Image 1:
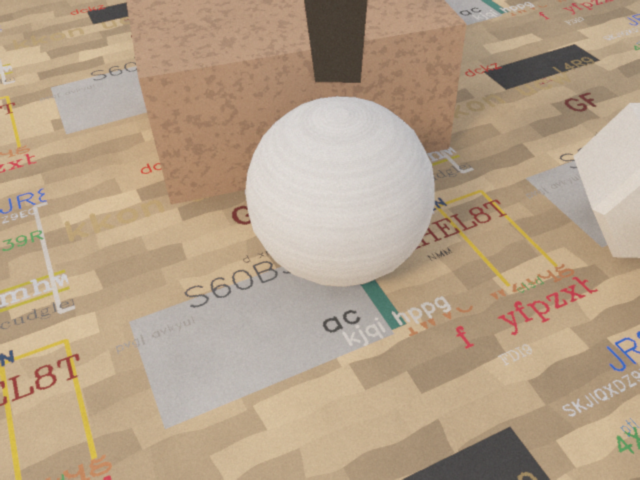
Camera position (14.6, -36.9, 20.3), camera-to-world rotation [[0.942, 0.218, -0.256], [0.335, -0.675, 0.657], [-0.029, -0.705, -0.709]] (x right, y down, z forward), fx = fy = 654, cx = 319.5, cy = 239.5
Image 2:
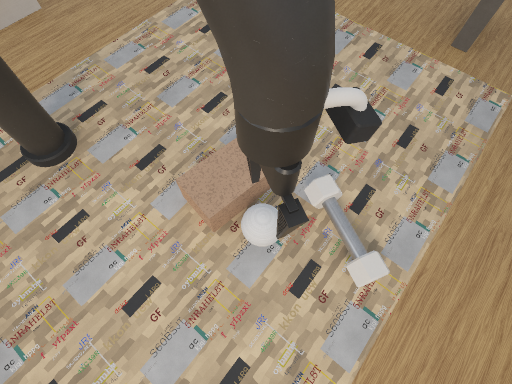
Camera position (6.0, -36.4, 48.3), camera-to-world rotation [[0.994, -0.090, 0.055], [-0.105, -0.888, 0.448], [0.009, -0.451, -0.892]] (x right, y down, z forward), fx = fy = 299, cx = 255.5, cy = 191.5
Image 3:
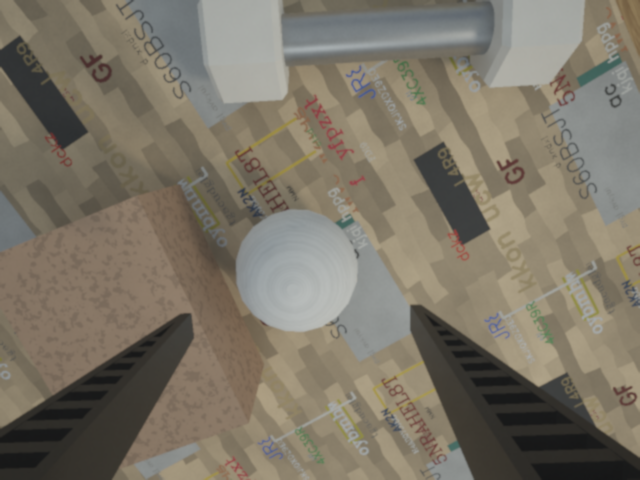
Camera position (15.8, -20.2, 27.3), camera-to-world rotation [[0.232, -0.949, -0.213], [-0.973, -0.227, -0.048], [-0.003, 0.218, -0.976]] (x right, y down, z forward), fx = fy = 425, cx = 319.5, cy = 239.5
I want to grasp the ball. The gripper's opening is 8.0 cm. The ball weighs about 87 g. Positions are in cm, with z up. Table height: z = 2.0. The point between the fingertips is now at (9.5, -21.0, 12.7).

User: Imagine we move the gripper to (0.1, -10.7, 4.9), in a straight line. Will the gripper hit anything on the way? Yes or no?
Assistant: Yes

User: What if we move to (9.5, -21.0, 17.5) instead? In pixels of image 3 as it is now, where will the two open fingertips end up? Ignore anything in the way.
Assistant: (138, 401) and (447, 390)

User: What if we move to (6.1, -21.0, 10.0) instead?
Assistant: (198, 369) and (376, 362)
